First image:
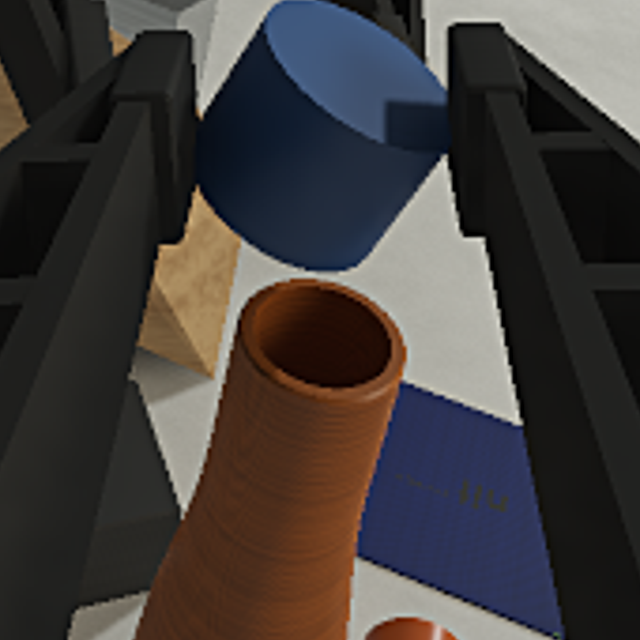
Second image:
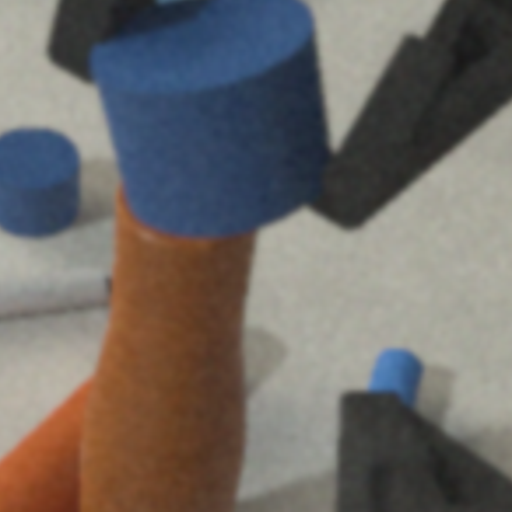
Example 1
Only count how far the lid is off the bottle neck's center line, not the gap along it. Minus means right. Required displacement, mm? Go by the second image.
4.7 mm
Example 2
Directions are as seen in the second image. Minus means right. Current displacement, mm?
-4.7 mm
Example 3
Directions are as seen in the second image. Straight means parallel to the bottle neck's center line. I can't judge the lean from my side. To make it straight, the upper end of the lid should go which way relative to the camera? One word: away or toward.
toward
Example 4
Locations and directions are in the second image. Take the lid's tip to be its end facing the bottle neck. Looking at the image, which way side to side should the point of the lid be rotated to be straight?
Left
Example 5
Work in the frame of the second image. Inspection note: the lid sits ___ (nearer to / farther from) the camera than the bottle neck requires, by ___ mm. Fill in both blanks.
Nearer to, 10.2 mm
